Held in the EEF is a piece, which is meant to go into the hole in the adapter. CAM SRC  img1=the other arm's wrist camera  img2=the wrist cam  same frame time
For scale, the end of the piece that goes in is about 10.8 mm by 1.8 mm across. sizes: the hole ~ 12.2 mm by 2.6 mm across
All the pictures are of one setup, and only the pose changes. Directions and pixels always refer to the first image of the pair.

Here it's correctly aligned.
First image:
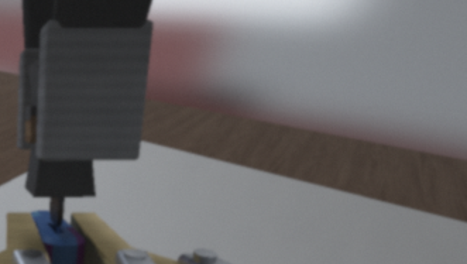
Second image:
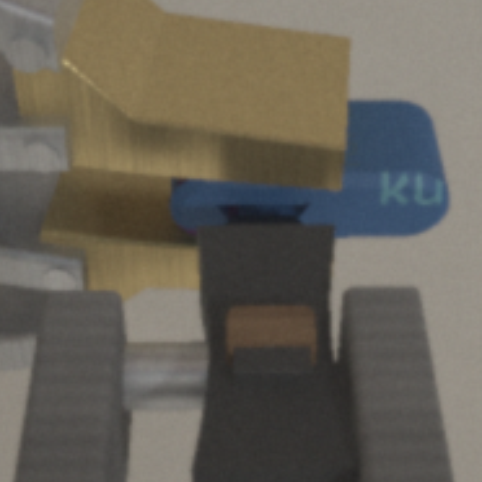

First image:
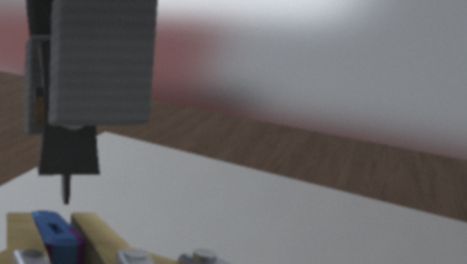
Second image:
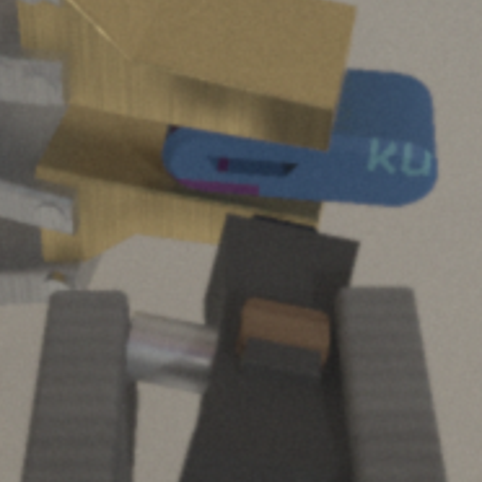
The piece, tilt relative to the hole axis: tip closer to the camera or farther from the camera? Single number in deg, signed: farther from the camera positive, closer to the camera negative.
1
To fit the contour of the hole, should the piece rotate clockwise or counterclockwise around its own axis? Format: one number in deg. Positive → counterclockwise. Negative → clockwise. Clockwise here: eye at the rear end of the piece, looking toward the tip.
9
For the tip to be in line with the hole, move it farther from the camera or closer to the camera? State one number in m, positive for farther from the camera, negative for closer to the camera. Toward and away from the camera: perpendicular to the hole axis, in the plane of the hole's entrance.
-0.0055
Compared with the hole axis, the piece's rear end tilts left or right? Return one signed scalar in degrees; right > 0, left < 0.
-2

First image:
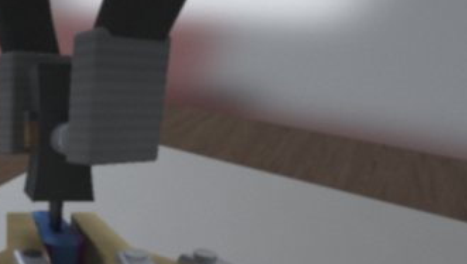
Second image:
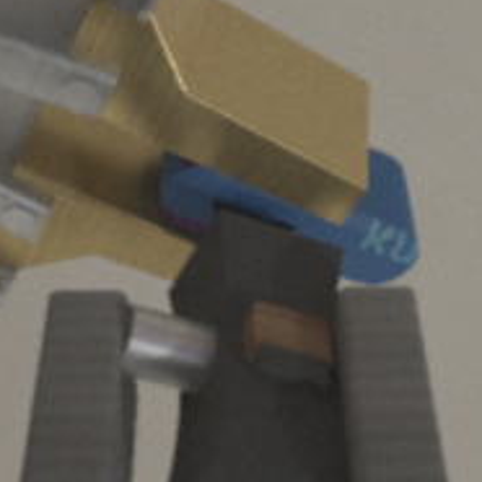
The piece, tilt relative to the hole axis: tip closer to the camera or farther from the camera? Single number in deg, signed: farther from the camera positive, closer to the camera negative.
0
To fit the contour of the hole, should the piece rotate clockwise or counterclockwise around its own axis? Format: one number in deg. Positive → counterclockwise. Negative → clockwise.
0
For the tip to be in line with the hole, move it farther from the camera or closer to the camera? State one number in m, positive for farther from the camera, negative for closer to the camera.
0.0001
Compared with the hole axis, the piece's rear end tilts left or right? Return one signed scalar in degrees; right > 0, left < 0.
0

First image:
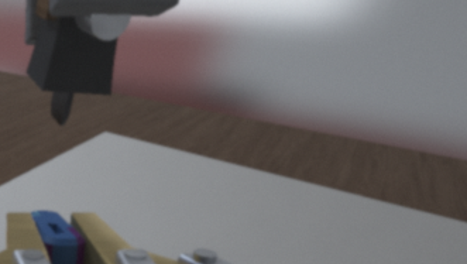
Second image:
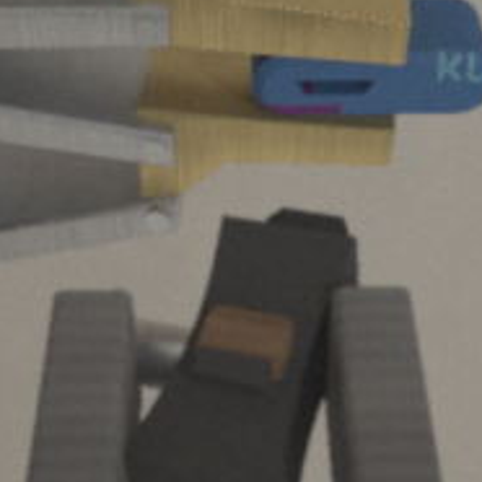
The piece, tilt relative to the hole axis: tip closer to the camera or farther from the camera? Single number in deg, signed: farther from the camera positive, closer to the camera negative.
17
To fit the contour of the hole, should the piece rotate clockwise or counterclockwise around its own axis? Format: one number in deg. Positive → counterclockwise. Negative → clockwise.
-6
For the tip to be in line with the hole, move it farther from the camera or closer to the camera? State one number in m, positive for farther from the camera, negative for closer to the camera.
0.0054
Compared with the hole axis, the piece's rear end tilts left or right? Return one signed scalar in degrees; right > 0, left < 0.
9

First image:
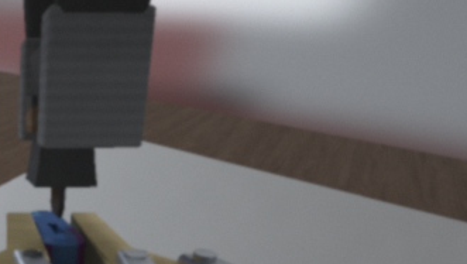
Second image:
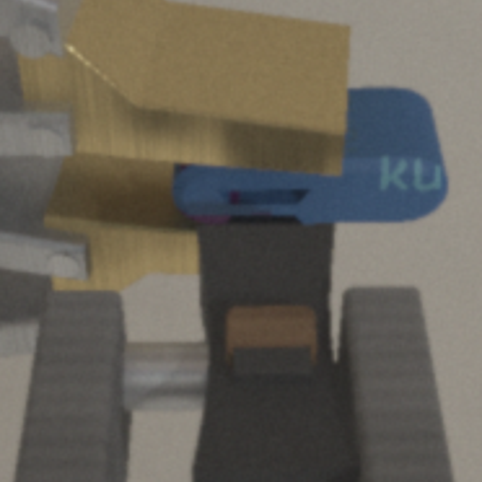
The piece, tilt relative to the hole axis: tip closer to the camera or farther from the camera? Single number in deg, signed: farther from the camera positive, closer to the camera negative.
0
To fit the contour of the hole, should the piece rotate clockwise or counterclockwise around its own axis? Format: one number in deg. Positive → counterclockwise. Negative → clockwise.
0
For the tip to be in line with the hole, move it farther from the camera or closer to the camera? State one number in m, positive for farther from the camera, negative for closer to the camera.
0.0002
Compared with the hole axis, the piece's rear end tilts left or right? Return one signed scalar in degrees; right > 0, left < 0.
0
